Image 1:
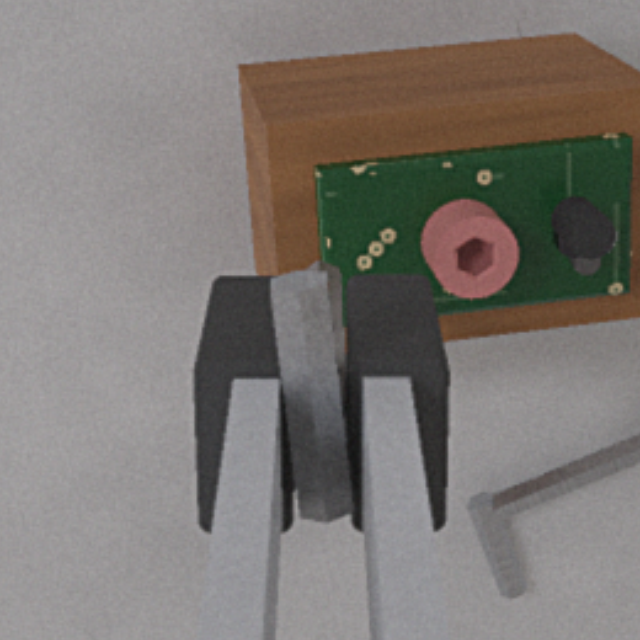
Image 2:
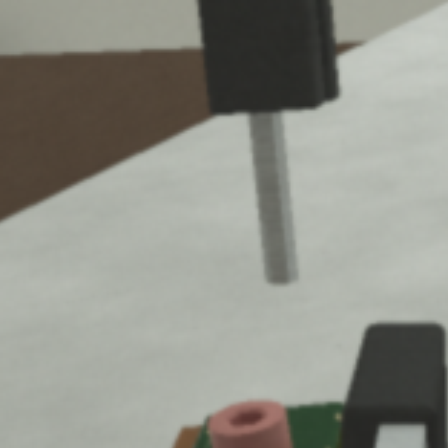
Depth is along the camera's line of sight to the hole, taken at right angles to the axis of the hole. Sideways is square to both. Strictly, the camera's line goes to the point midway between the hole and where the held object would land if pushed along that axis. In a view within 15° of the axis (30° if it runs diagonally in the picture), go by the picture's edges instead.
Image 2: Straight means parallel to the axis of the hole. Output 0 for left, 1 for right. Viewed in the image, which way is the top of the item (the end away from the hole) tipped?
1

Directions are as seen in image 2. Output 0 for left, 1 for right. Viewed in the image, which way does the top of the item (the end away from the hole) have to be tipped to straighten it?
0

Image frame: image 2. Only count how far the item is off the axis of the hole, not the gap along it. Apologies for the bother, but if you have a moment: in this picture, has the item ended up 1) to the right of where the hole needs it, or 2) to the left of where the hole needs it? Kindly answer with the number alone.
1

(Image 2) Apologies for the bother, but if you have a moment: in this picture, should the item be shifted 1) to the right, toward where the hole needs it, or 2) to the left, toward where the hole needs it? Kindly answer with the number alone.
2

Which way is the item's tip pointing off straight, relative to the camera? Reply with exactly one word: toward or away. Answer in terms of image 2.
toward

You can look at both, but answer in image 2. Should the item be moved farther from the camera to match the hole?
No

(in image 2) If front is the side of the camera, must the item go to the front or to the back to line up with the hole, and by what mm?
To the front, 20.8 mm.
